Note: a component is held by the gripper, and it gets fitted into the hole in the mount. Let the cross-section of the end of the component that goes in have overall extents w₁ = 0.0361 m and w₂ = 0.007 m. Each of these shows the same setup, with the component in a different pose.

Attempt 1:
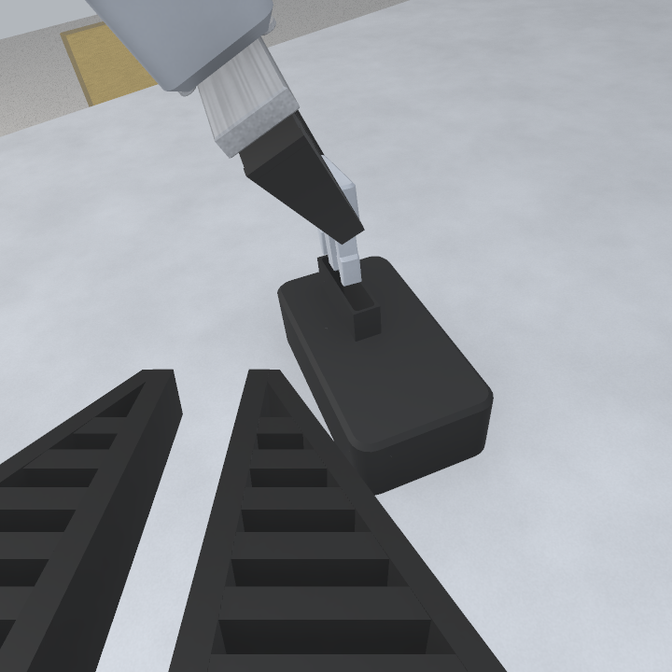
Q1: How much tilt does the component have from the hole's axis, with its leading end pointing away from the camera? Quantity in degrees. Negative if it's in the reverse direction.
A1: -9

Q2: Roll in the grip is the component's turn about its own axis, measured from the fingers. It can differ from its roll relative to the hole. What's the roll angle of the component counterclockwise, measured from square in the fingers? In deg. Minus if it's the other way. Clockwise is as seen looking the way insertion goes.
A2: 0

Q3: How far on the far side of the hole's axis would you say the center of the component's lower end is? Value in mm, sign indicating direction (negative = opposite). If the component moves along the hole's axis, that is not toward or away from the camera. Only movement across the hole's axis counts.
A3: 2.4

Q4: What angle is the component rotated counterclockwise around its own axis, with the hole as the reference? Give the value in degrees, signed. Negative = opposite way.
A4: -4
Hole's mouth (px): [346, 280]
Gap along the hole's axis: 5.6 mm

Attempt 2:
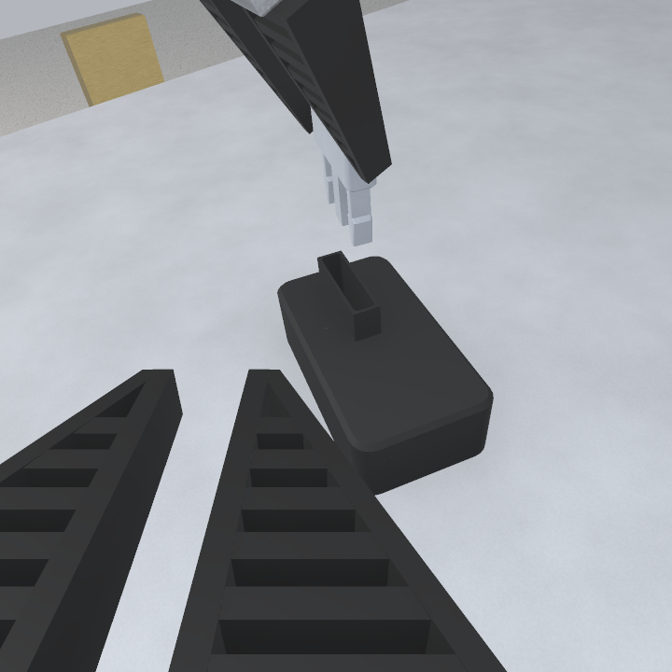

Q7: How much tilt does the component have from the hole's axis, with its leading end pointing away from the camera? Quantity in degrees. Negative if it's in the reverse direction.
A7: 3

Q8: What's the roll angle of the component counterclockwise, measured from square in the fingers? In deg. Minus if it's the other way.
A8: -7

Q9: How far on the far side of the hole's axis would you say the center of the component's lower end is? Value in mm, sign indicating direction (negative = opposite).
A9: 4.3

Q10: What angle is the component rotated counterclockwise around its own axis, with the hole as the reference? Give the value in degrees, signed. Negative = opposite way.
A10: -4
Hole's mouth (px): [346, 280]
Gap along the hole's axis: 24.3 mm

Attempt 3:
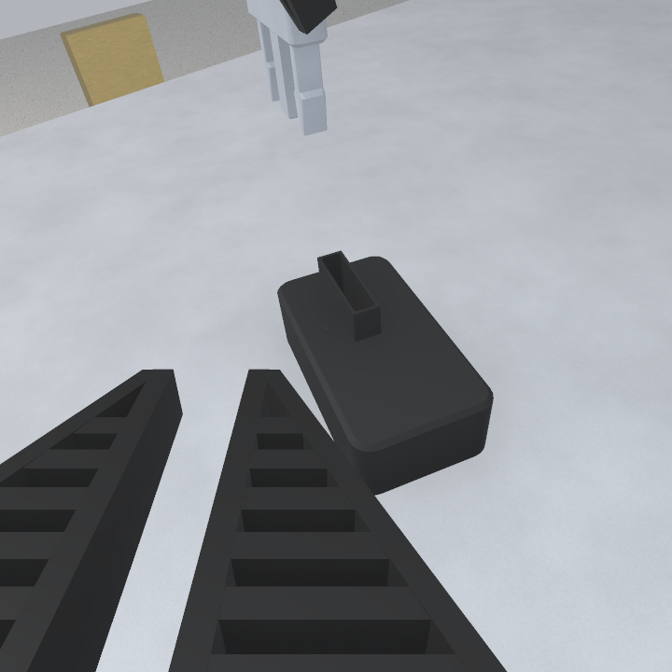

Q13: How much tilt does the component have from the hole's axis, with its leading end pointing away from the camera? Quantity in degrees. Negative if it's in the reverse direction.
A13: 0

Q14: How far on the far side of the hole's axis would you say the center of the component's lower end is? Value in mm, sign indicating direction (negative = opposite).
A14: -4.5

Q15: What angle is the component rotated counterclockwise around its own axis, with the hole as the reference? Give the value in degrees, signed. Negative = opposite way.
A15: 2
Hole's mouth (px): [346, 280]
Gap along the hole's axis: 67.4 mm
